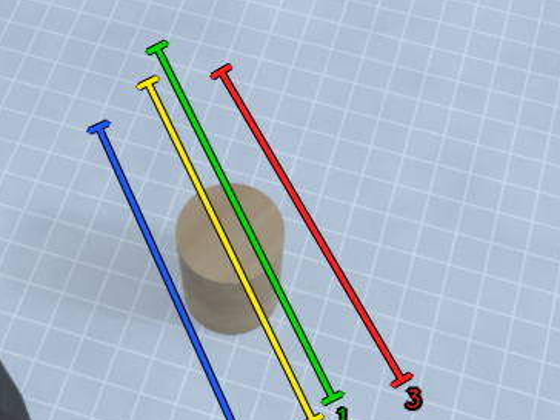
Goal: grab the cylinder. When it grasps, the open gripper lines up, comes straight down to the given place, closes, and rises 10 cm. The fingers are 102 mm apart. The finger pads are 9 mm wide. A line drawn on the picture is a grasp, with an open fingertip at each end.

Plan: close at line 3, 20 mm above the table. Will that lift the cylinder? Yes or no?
No
